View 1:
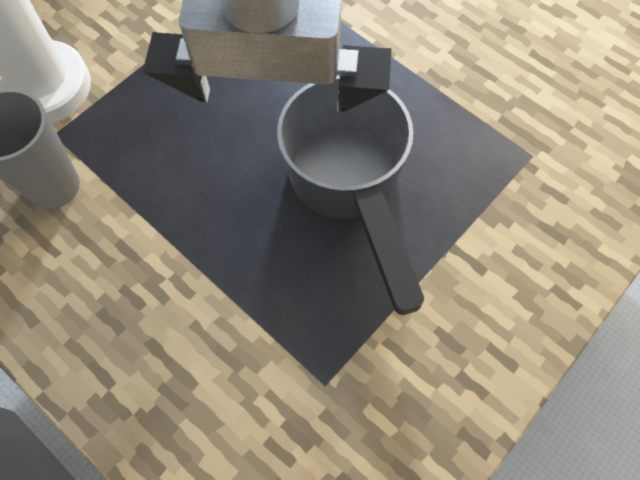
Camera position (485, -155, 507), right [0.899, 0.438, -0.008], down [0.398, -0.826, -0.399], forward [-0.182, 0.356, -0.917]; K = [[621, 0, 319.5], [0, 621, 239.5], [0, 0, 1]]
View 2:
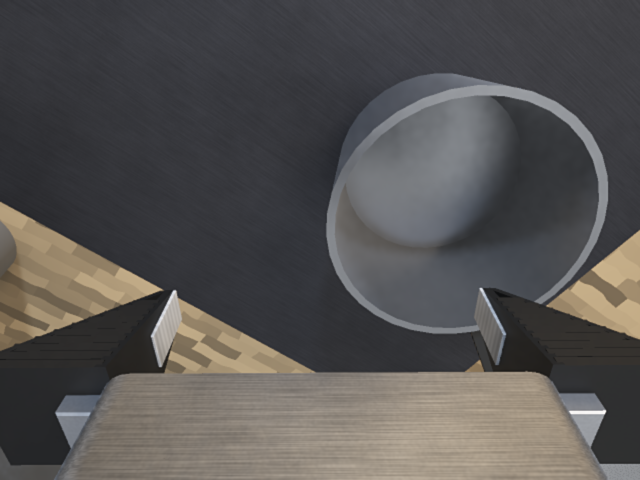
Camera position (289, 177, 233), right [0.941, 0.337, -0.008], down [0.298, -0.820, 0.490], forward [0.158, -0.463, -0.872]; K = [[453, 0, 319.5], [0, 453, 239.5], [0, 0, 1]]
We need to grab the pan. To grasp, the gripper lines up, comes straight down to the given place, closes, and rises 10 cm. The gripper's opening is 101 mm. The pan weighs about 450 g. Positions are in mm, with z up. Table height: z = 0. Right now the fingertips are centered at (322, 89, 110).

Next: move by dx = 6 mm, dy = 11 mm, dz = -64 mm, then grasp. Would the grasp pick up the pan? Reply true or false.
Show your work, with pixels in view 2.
Open fingertips: (236, 204) and (458, 202)
Their height above the table: 46 mm
Way in: clear.
The fingers overlap it by 21 mm from their tips.
Width at the pads: 5 mm
Once gripped, the pads press on it head-on.
Weight: about 450 g
Center of mass: (446, 202), 57 mm horizontally from the middle of where it's gripped
The pads can hold that.
Answer: true
